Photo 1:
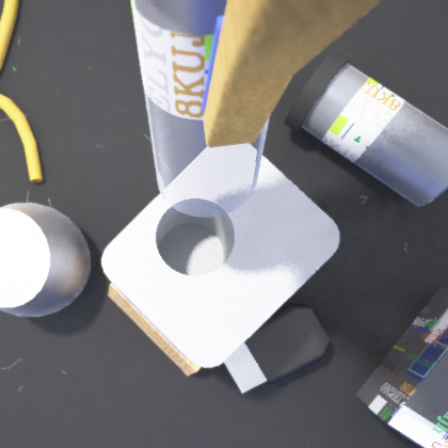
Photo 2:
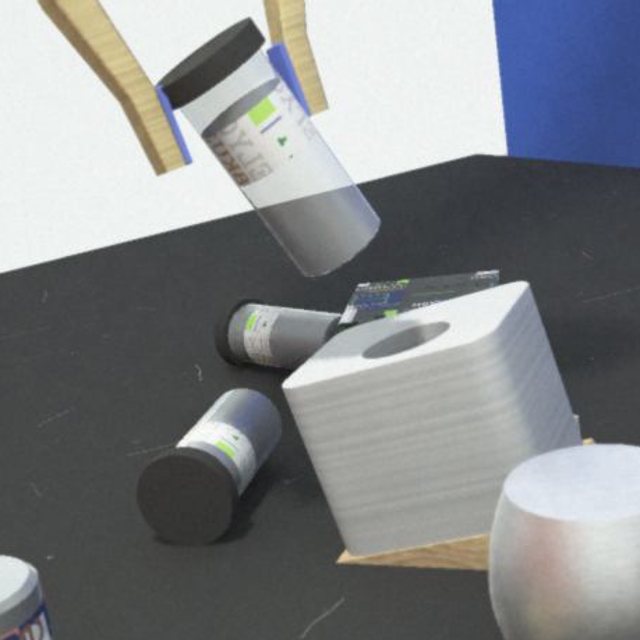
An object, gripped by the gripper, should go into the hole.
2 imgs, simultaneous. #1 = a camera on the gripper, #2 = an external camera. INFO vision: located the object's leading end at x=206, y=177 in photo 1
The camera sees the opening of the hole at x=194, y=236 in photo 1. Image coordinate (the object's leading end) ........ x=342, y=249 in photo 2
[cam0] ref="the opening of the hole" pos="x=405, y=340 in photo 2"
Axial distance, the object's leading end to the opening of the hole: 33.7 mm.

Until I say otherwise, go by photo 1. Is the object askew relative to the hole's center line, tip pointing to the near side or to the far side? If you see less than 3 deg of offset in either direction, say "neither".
near side

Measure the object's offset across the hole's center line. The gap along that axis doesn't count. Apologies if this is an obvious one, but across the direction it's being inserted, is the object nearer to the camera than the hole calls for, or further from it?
further

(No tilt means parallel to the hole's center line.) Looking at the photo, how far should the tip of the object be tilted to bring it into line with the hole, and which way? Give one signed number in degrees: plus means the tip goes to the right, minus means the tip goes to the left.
-8°

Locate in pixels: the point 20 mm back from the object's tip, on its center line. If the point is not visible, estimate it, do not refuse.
x=207, y=122

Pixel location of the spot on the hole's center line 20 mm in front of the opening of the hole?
x=199, y=220

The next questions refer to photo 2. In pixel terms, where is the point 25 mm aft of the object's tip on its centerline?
x=295, y=182

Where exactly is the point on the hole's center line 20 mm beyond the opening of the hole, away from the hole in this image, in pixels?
x=383, y=280

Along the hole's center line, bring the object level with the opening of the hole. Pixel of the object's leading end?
x=380, y=350

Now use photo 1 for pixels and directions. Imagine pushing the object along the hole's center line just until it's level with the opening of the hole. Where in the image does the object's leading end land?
x=198, y=214
